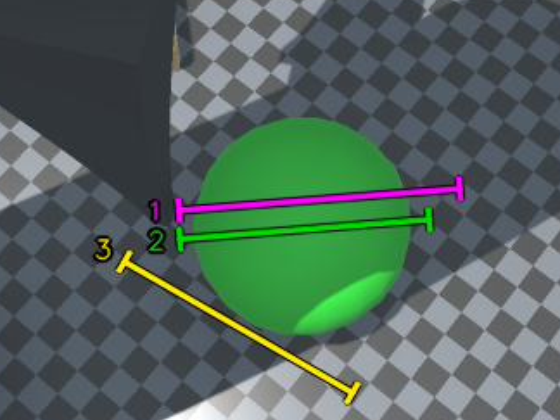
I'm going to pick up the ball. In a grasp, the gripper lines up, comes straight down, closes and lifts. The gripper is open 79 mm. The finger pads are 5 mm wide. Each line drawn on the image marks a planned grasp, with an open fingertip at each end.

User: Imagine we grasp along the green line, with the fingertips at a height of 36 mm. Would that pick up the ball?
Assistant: Yes
